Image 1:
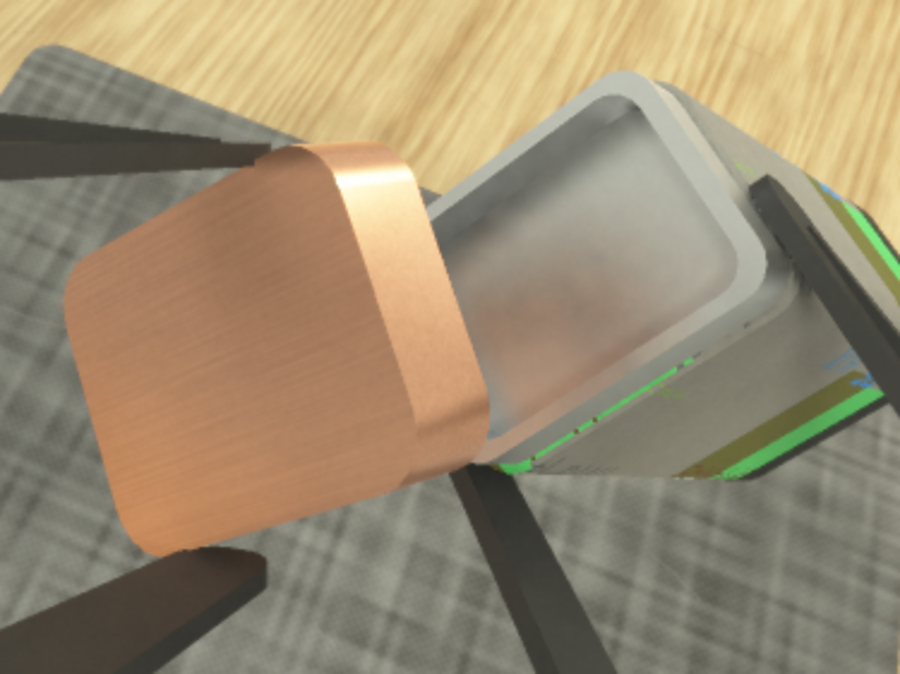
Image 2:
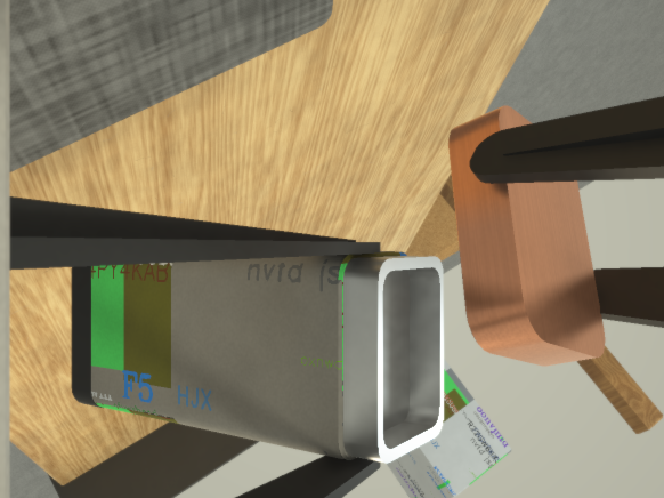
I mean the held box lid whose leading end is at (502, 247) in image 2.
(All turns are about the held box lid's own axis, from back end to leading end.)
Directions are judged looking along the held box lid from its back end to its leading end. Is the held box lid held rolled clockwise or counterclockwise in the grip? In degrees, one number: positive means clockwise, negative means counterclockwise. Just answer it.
-23
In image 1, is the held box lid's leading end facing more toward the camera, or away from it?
away
